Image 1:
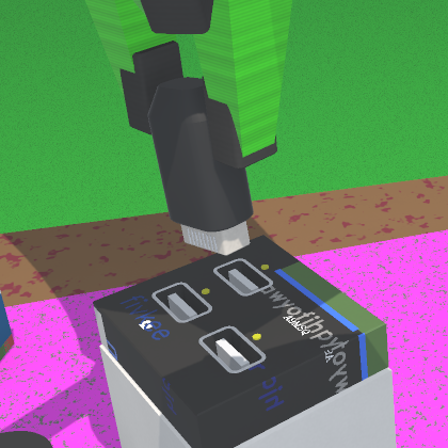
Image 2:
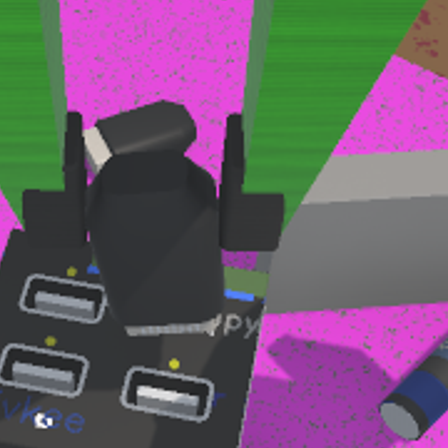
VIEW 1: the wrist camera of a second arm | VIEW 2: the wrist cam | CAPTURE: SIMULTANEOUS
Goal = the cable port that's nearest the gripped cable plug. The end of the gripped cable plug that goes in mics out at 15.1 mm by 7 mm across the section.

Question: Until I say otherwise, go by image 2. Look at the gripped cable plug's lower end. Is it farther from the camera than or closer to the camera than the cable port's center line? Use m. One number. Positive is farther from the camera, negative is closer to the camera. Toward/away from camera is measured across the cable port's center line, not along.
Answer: 0.0001
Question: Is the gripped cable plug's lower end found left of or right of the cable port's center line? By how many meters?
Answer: 0.0000 m
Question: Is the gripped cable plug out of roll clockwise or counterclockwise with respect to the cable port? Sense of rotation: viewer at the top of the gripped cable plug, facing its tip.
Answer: counterclockwise
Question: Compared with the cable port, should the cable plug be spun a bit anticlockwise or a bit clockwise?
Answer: clockwise
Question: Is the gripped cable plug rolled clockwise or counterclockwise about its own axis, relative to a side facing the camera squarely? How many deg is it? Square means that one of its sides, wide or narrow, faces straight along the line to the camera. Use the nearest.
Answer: clockwise, 9 deg
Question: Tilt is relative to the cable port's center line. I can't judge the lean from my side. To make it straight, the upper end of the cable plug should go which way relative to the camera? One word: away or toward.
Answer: toward
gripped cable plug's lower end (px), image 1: [217, 243]
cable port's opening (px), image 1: [231, 349]
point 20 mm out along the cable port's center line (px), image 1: [221, 274]
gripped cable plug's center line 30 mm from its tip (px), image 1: [190, 111]
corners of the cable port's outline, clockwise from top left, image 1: [200, 340], [229, 327], [263, 358], [234, 372]
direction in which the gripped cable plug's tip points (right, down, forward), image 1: [0.12, 0.94, 0.33]
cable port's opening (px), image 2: [167, 393]
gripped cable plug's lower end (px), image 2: [171, 317]
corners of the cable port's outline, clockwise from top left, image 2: [132, 369], [210, 384], [203, 418], [124, 403]
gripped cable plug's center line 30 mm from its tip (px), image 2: [149, 200]
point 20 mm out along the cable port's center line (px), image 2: [170, 341]
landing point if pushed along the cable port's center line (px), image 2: [167, 393]
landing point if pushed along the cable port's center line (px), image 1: [232, 348]
